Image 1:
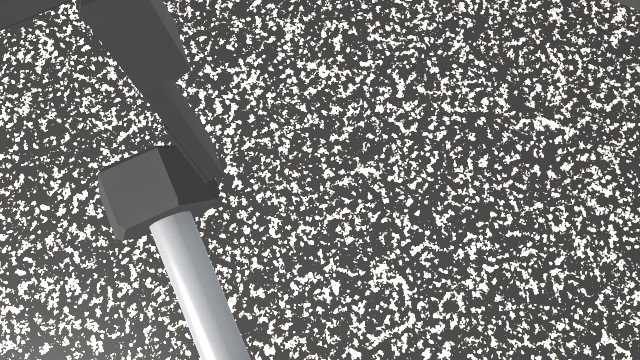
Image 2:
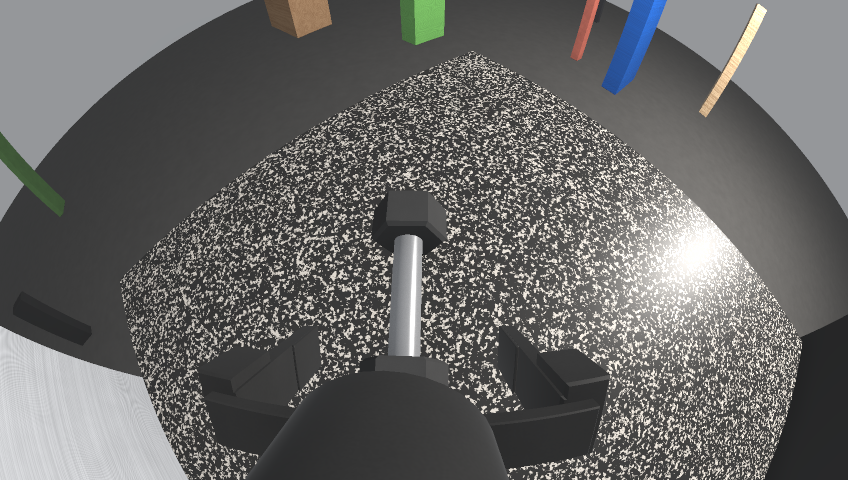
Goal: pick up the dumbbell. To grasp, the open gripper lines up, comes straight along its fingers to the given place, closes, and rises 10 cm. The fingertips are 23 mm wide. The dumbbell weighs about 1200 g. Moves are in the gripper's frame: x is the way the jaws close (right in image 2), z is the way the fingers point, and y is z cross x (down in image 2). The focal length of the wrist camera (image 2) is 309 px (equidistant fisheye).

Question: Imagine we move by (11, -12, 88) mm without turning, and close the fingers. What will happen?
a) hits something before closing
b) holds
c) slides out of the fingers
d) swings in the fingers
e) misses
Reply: b
